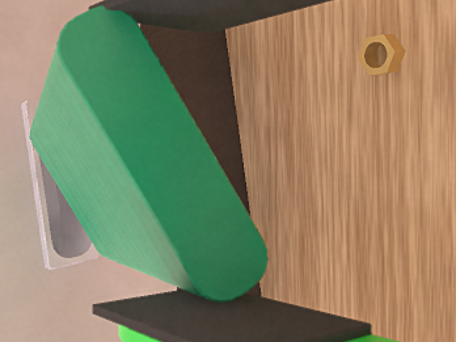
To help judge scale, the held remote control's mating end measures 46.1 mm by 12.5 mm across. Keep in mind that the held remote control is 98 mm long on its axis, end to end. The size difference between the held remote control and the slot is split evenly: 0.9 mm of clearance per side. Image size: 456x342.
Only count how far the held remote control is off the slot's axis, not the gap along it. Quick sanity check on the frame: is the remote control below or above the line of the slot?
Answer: Below
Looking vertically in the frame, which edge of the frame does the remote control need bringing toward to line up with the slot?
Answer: The top edge
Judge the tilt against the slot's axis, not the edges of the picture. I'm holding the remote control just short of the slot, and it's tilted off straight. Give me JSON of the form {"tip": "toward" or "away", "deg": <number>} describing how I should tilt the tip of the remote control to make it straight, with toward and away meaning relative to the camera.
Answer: {"tip": "toward", "deg": 22}
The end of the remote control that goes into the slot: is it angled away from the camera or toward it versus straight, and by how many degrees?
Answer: Away from the camera, 22°
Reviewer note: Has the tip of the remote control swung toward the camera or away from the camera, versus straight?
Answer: The tip has swung 22° away from the camera.
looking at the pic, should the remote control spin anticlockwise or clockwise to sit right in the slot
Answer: clockwise
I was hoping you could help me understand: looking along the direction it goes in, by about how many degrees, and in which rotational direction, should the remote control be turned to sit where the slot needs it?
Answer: 22° clockwise
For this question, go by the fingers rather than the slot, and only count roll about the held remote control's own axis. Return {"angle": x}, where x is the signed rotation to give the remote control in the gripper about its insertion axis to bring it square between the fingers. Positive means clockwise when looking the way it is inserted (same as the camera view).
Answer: {"angle": 30}
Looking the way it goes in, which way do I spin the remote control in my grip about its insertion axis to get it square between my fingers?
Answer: Clockwise
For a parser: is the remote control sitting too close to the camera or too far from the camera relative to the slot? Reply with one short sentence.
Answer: It is too close to the camera.
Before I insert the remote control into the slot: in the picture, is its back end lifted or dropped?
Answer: Lifted
